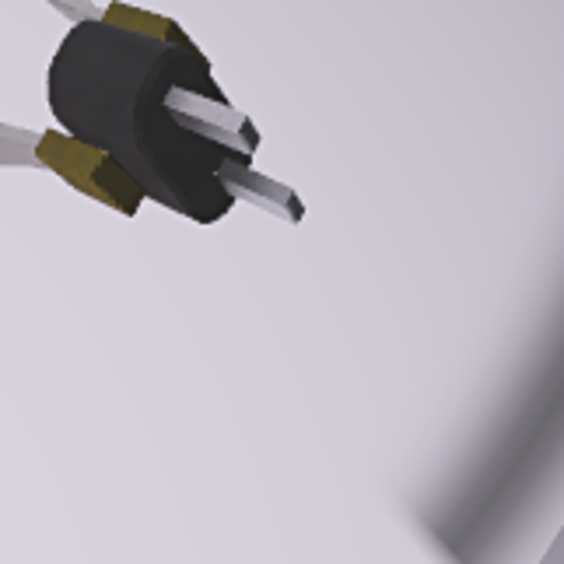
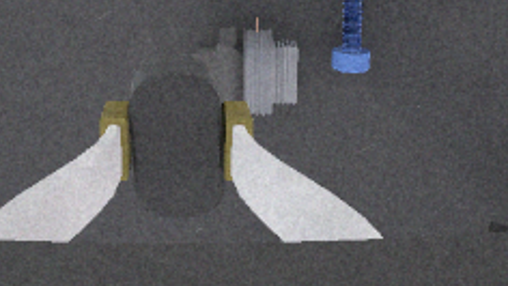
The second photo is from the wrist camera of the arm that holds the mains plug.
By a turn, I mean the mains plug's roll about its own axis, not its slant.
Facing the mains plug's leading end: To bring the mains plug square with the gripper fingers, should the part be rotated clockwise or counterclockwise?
Counterclockwise
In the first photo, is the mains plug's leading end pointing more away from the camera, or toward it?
Toward
